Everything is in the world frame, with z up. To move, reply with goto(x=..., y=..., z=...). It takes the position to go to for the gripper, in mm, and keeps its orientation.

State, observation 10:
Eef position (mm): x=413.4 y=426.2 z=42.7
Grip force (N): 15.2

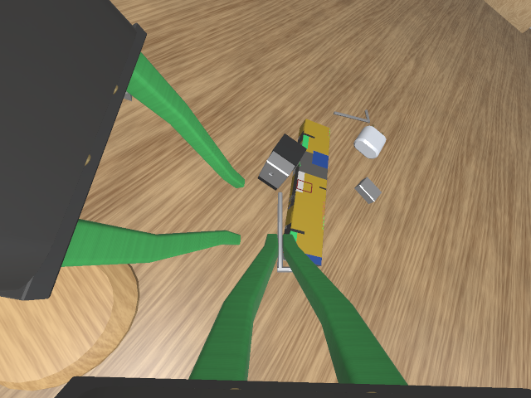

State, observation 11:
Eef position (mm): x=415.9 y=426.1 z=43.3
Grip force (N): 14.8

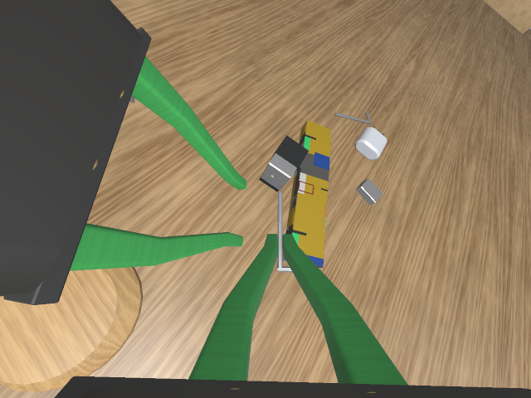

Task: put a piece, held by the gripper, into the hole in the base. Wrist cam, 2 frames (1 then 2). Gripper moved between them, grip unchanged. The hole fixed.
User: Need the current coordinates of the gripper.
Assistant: x=415.9 y=426.1 z=43.3

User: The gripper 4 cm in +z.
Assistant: goto(x=415.9, y=426.1, z=83.3)
